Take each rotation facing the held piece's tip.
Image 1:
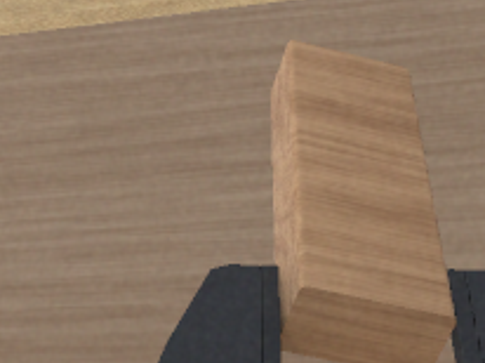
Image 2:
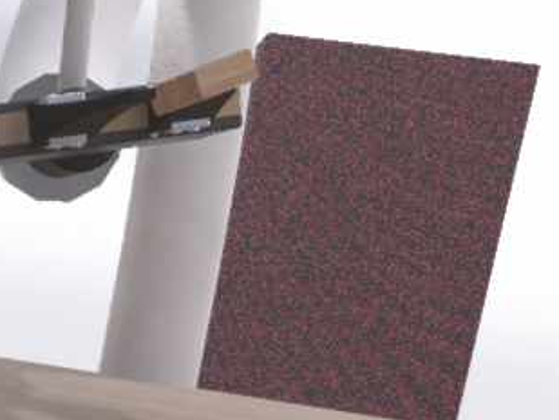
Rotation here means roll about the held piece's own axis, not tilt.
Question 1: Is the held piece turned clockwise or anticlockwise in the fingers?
anticlockwise
